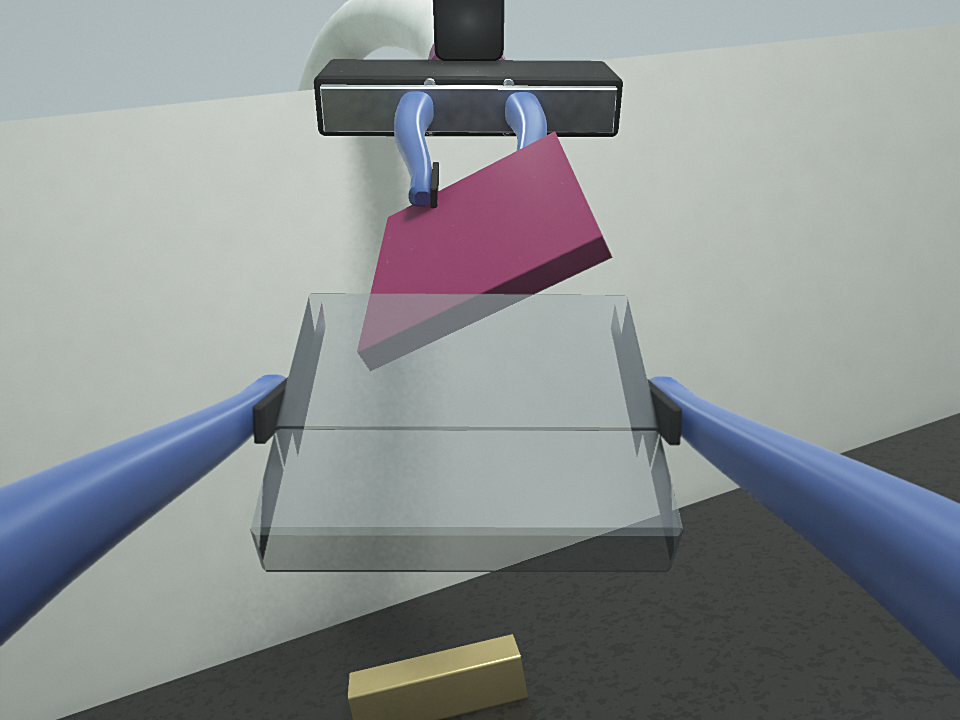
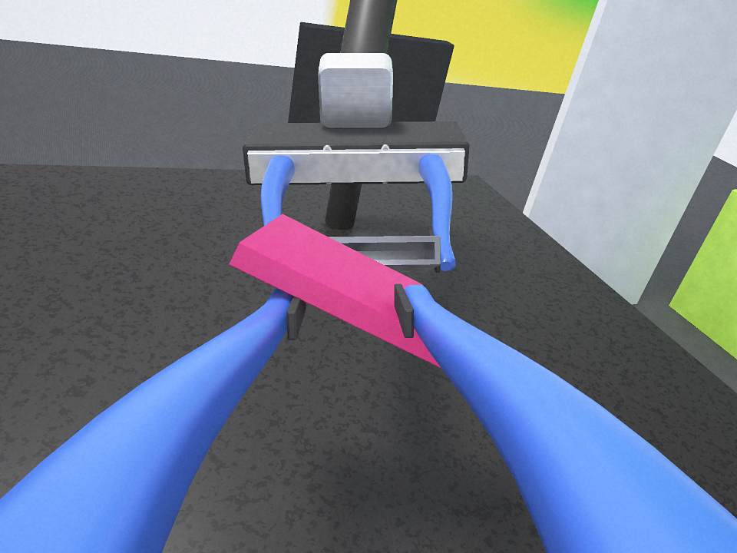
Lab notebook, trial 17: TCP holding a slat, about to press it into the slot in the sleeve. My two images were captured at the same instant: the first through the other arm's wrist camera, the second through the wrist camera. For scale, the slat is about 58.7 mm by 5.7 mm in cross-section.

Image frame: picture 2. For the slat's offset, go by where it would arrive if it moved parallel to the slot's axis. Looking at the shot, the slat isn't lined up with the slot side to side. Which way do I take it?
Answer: Right
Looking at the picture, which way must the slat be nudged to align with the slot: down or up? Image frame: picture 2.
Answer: Up
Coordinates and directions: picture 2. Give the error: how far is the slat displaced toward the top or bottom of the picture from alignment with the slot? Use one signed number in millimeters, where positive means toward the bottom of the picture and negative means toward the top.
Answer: +2.3 mm
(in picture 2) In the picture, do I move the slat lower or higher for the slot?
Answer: Move it higher in the picture.
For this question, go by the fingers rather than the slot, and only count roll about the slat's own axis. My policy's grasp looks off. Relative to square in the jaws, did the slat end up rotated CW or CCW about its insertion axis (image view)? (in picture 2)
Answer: CW
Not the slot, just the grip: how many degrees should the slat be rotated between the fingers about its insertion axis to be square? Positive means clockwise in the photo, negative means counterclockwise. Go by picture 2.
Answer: -28°
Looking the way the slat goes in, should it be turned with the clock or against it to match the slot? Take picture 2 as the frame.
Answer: Against it
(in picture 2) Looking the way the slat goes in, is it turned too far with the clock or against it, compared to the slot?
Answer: With it
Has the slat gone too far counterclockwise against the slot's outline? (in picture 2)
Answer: No
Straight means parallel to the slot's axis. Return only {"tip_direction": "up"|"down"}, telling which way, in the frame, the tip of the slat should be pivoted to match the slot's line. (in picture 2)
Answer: {"tip_direction": "down"}
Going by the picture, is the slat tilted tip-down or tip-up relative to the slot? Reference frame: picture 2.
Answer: tip-up
